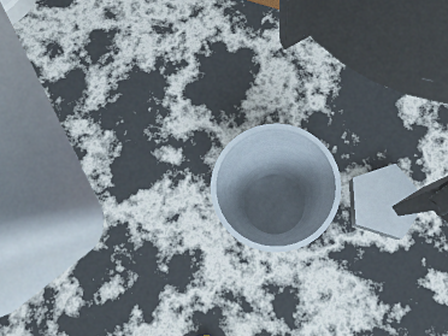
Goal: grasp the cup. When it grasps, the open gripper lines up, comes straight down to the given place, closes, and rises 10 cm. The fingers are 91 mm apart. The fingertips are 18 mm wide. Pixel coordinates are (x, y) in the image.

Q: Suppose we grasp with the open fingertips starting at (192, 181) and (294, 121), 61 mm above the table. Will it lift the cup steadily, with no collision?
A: No.
